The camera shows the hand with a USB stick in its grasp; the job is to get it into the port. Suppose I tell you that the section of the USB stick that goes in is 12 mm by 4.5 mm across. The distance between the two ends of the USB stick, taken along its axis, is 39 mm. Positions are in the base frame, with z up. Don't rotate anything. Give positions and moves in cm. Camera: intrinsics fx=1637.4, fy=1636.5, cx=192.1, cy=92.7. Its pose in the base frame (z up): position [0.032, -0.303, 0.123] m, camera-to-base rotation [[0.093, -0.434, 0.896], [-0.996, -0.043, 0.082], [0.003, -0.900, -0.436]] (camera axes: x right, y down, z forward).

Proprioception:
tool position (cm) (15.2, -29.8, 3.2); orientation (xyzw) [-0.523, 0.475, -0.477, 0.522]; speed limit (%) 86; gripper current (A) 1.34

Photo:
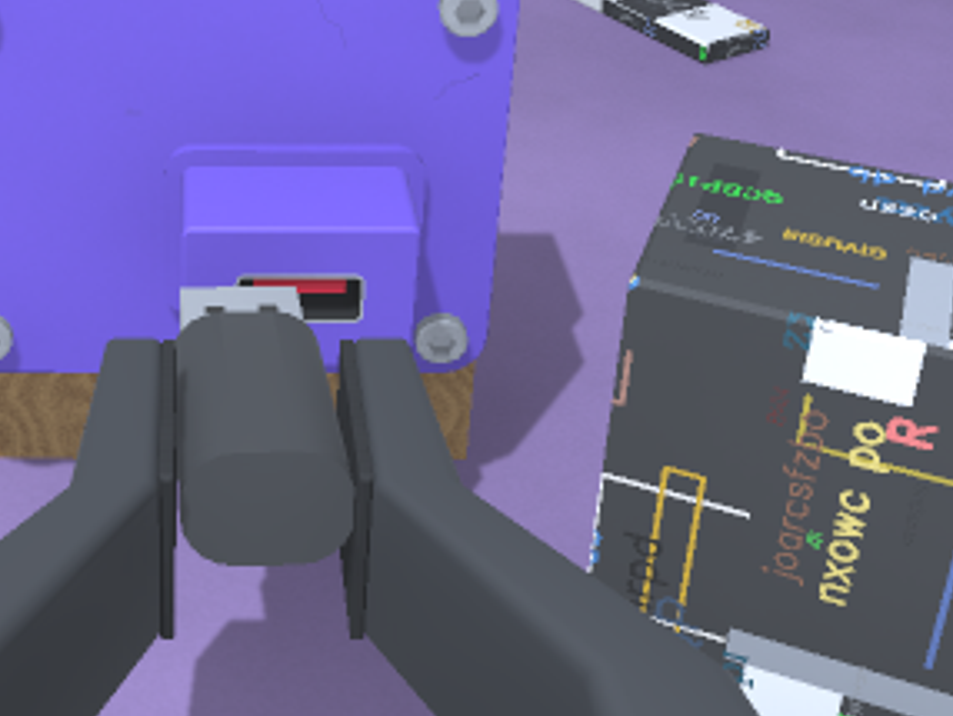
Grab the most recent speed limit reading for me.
86%
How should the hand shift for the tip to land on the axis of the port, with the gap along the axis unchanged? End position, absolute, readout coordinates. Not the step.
(15.3, -30.4, 3.1)
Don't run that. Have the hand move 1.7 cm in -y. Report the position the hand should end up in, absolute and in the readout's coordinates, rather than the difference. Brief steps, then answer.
Now at (15.2, -29.8, 3.2)
Move by (0.0, -1.7, 0.0)
x: 15.2 + 0.0 = 15.2
y: -29.8 - 1.7 = -31.5
z: 3.2 + 0.0 = 3.2
Answer: (15.2, -31.5, 3.2)
